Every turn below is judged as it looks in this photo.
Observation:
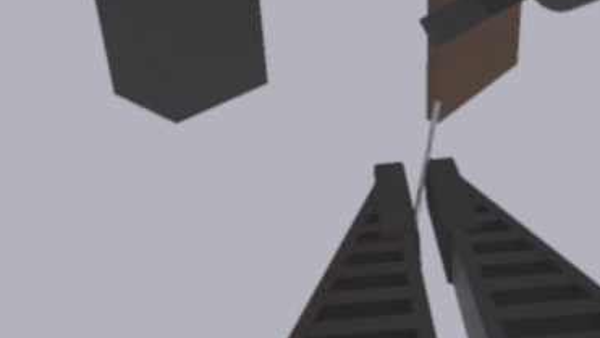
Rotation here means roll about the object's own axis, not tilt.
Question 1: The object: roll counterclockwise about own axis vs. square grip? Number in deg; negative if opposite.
-8.0
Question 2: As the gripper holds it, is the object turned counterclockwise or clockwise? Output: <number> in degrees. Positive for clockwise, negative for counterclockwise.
8.0
